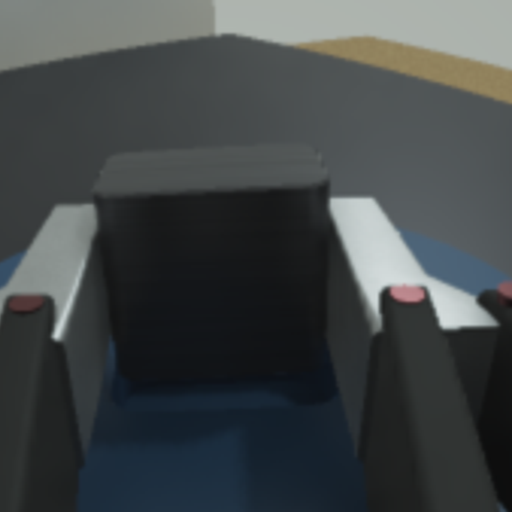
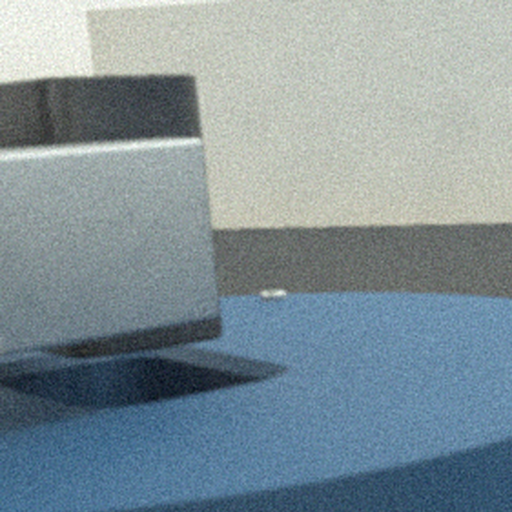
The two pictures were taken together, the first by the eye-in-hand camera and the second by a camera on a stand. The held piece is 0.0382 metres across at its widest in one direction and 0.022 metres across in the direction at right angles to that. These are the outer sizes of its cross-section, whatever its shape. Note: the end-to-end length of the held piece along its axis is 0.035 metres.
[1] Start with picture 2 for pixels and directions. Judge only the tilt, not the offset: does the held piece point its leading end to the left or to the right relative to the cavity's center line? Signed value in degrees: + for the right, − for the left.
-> 0

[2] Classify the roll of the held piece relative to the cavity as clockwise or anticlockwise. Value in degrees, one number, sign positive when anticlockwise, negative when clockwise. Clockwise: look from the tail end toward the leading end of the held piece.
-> -1

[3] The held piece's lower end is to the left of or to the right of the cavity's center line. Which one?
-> left

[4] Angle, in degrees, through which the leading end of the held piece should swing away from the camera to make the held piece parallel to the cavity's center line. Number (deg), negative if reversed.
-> 1

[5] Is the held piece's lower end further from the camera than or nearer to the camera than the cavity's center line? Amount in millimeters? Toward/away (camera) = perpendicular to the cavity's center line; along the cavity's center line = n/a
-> 0.8 mm nearer
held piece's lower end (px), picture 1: (220, 345)
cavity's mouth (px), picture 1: (224, 358)
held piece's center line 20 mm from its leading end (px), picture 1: (215, 249)
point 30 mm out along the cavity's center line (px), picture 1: (219, 217)
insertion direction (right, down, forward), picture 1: [0.03, 0.87, 0.49]
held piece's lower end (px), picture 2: (97, 337)
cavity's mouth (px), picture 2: (126, 371)
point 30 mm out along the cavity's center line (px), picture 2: (99, 159)
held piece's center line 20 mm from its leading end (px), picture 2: (79, 195)
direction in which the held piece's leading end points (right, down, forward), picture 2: [0.05, 0.97, 0.22]
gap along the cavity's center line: 5.4 mm
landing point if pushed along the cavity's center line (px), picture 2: (102, 374)
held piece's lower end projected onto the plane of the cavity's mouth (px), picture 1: (221, 368)
